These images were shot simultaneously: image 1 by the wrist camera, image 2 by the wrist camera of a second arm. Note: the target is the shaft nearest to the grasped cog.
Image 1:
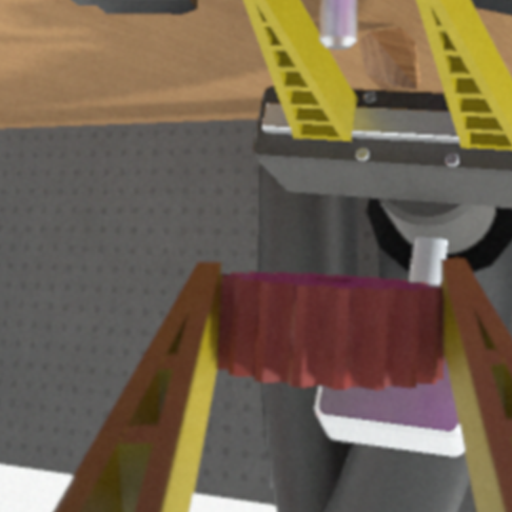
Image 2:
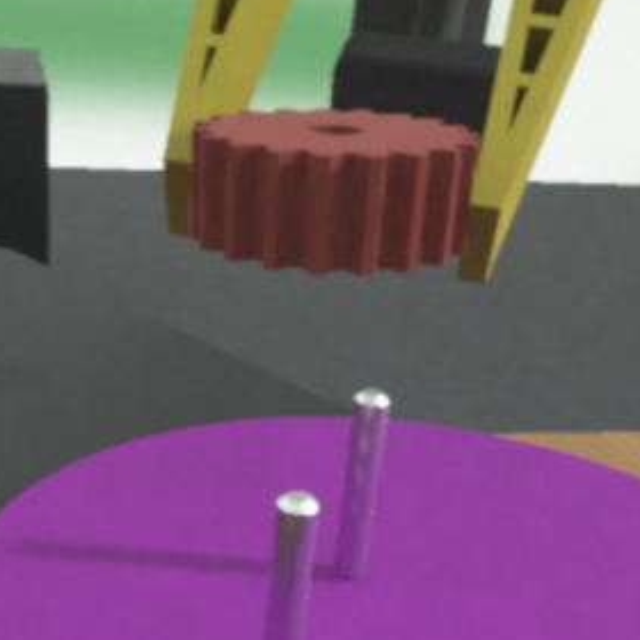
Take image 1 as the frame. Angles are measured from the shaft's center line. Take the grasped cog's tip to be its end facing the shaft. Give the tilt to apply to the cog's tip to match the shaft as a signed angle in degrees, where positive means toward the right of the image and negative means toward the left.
-2°
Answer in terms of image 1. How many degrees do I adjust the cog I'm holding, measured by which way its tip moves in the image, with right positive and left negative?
-2°
